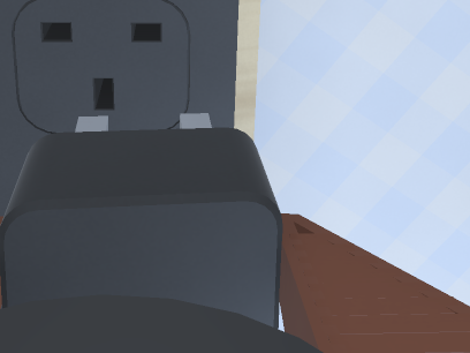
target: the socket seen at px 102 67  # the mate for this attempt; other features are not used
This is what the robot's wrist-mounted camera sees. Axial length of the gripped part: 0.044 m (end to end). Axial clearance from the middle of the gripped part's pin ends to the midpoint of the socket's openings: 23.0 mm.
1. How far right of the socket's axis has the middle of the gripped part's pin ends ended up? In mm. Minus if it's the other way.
13.7
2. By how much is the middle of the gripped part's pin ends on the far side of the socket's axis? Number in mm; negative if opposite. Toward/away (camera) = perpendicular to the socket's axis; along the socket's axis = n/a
10.0
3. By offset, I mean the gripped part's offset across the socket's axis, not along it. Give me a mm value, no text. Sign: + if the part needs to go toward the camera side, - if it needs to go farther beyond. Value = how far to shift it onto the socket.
10.0
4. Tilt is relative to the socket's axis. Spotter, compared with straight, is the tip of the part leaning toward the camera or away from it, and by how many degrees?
Away from the camera, 7°
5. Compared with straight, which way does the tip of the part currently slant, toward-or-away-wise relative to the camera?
Away from the camera
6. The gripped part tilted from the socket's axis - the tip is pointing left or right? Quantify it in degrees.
left, 2°
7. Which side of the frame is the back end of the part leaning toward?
Right
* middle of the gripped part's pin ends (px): x=144, y=162
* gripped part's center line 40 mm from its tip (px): x=144, y=277
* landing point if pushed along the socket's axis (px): x=149, y=110
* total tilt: 7°
